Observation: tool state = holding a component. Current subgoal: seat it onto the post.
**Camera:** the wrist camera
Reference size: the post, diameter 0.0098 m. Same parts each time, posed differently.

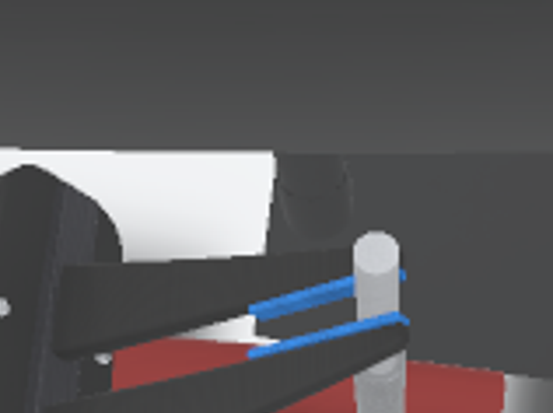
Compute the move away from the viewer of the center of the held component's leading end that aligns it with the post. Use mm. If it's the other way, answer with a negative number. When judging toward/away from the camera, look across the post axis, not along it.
-5.0
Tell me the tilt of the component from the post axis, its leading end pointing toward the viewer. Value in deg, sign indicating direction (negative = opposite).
0
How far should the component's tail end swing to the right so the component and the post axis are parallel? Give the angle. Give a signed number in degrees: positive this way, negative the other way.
+1
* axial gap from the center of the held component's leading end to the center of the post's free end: 11.4 mm

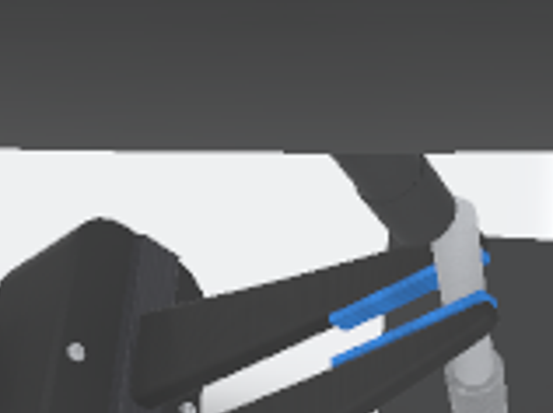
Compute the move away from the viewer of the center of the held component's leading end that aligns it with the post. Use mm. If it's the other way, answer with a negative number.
+0.7
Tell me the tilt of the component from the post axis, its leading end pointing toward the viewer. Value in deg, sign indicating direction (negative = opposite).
-2
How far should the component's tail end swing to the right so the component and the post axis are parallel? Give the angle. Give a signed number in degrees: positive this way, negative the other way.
+17
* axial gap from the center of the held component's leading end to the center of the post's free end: 2.4 mm

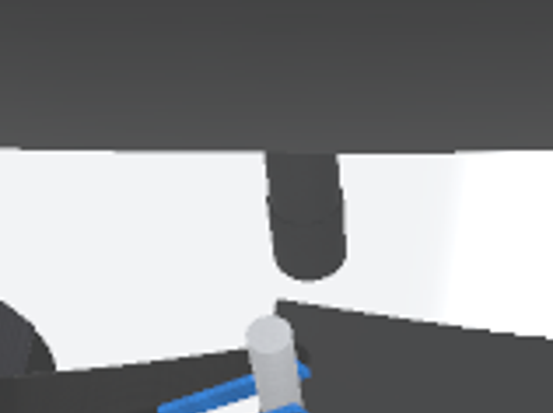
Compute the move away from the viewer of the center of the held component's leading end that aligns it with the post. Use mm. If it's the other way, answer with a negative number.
-2.3
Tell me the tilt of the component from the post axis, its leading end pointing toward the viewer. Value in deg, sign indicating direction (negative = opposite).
0
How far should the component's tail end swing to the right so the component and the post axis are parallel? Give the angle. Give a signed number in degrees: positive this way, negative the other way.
0
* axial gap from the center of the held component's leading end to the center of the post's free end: 22.0 mm

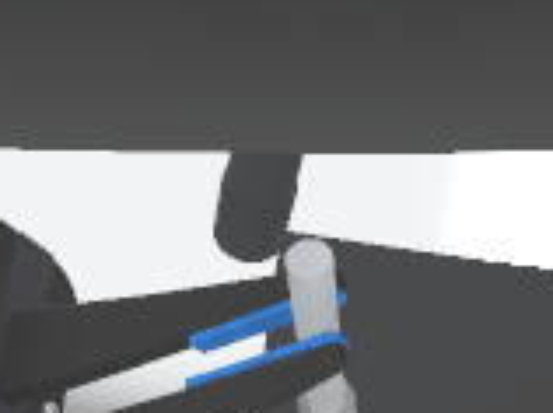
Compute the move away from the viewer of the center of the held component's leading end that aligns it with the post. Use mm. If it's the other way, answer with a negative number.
-2.5
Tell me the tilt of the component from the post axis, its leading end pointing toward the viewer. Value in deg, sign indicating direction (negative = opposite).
-3
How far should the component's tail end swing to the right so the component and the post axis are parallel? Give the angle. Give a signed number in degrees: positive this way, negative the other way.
-13
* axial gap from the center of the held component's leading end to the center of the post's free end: 7.8 mm

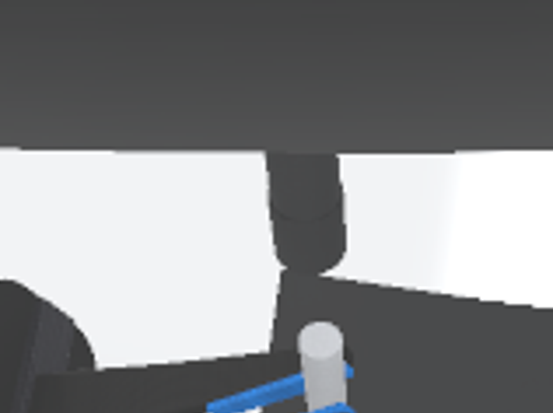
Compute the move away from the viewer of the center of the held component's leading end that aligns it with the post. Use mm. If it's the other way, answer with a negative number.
0.0
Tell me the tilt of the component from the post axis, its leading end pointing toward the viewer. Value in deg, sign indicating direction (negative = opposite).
0
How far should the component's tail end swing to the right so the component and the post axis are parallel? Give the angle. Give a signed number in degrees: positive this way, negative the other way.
0
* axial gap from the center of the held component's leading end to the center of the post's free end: 34.1 mm
